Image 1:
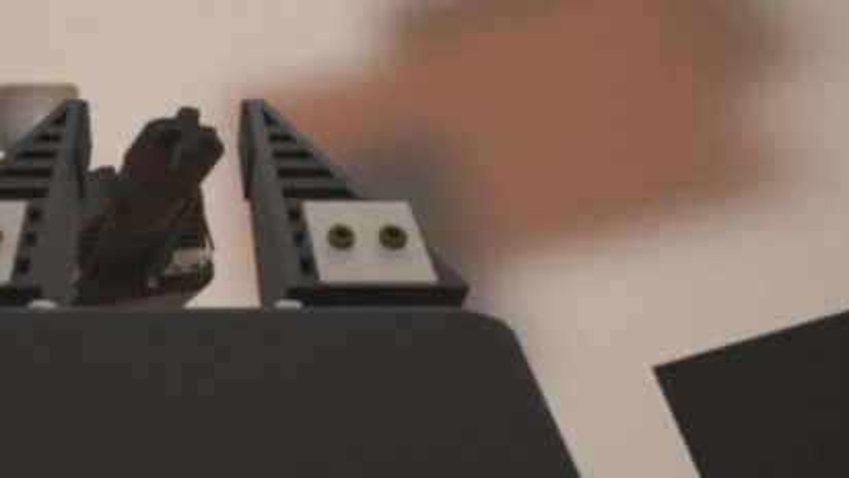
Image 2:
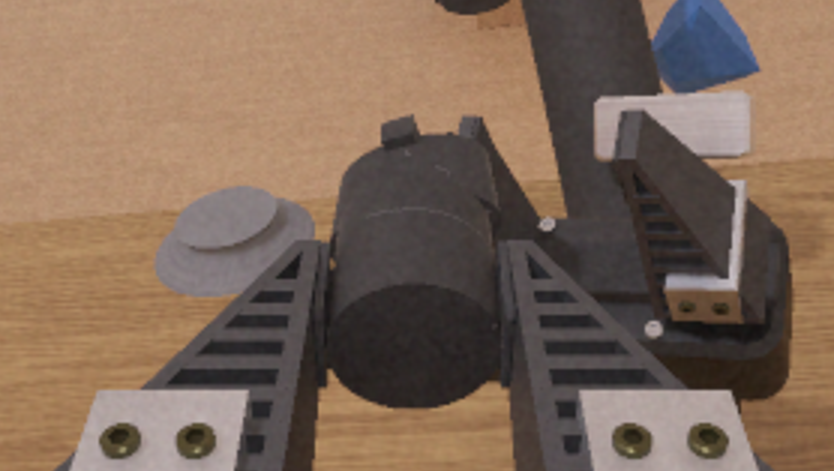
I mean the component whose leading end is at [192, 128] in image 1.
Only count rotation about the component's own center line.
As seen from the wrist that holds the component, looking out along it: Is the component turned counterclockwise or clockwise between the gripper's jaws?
counterclockwise
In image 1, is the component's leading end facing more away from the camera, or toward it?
toward
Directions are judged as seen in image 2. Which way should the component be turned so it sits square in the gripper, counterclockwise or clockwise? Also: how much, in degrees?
17 degrees clockwise
